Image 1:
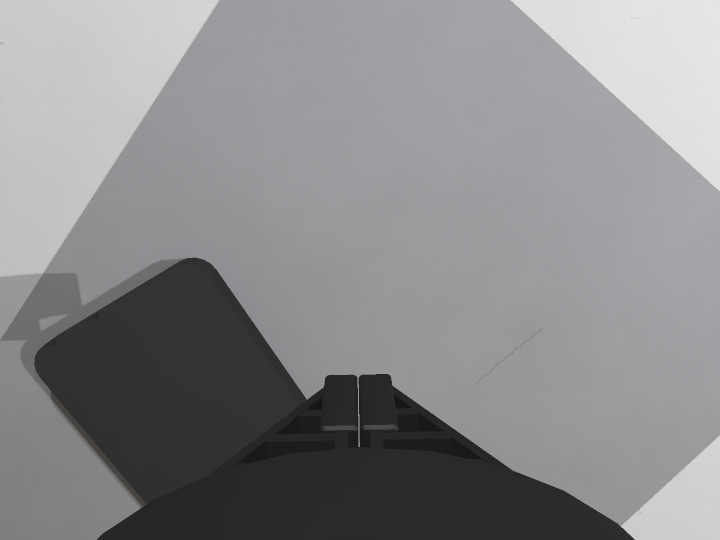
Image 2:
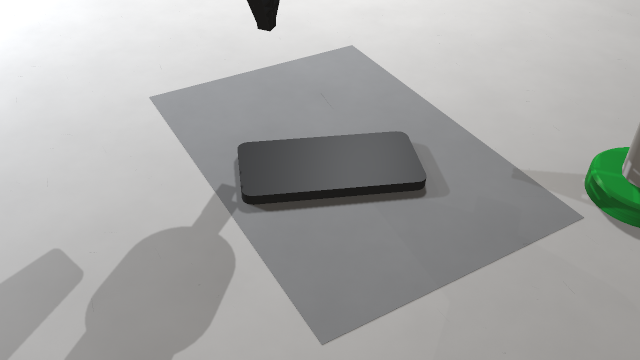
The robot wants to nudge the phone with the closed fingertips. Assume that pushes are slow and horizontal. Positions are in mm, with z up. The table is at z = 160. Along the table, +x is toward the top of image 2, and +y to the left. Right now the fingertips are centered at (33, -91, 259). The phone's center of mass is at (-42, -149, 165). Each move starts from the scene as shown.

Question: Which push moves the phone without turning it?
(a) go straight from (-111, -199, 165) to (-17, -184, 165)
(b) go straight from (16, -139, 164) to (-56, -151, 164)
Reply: (b)

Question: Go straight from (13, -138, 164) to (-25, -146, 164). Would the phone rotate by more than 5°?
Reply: No.

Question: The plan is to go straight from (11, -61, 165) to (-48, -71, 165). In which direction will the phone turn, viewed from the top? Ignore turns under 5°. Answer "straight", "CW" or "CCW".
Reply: CCW

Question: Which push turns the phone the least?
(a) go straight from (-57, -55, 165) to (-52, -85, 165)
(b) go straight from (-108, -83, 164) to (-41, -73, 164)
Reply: (a)

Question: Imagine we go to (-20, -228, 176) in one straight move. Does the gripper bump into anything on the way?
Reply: No

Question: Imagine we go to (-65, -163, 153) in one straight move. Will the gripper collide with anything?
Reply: Yes.

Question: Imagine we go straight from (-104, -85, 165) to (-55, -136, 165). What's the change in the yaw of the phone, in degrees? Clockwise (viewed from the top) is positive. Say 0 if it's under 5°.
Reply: 19

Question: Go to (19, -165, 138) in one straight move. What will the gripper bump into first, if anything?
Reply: The table

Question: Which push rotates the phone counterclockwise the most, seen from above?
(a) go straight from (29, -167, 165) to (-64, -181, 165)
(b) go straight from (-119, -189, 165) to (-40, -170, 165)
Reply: (b)

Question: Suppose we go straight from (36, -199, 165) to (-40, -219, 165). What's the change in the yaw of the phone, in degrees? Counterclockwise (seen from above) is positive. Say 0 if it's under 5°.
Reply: -28

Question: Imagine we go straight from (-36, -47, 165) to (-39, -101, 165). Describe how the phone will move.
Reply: It slides along with almost no turn.

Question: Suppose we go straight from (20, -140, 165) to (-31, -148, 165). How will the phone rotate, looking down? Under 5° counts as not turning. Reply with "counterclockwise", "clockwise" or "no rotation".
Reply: no rotation
